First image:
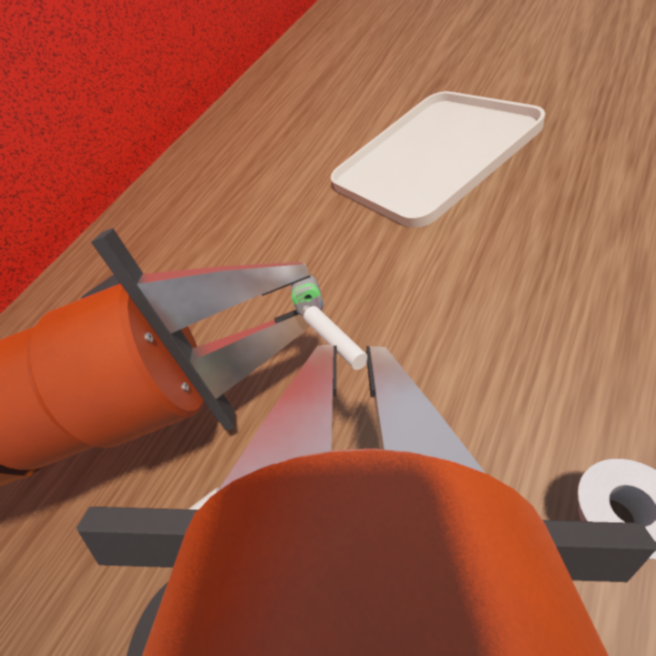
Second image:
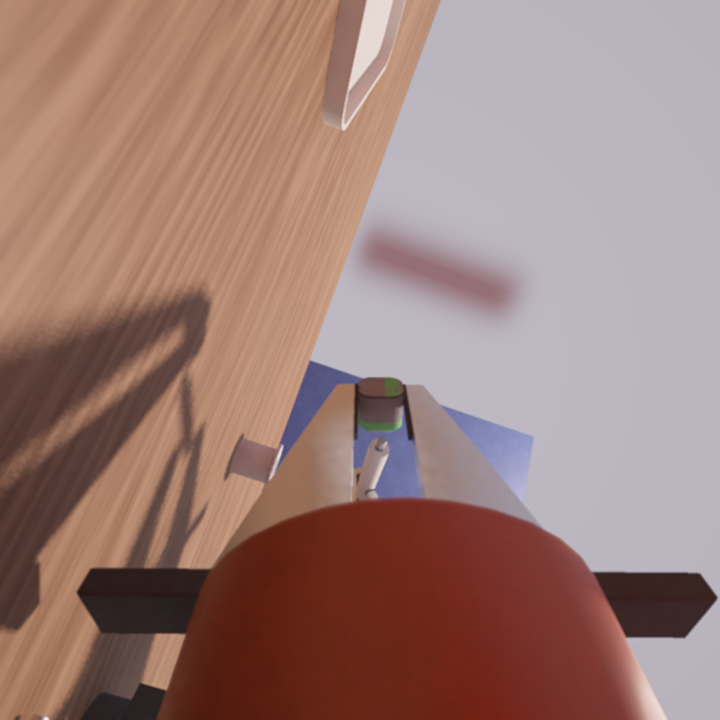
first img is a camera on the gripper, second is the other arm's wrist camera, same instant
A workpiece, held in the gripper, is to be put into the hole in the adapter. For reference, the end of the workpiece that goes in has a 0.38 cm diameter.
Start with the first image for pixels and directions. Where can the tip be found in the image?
[305, 308]
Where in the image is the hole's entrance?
[308, 298]
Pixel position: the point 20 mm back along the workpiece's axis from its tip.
[325, 327]
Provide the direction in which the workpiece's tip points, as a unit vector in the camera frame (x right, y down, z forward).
[-0.50, -0.48, 0.72]
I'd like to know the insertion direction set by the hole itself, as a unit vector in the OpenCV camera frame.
[-0.11, -0.53, 0.84]
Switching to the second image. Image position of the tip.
[382, 440]
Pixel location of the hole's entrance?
[385, 420]
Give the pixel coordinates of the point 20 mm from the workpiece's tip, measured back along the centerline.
[373, 464]
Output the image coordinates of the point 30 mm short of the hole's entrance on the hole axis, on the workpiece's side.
[383, 480]
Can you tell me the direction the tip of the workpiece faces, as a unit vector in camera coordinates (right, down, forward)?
[0.15, -0.67, -0.73]
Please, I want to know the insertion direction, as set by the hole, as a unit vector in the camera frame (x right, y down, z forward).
[0.01, -0.90, -0.43]
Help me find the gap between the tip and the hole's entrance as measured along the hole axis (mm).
7.6 mm
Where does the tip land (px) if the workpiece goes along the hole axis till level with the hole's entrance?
[382, 424]
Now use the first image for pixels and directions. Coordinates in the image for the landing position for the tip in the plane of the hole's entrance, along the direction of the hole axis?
[304, 301]
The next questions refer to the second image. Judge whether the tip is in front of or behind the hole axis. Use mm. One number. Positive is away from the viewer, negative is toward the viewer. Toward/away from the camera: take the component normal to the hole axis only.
-2.4
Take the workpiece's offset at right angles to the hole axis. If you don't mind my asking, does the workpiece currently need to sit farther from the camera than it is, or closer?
farther
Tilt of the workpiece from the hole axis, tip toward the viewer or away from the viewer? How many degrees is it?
Toward, 21 degrees
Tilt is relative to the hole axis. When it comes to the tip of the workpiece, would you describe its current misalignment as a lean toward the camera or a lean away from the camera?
Toward
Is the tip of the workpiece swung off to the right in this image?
Yes.
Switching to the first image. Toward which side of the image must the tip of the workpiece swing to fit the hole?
Right
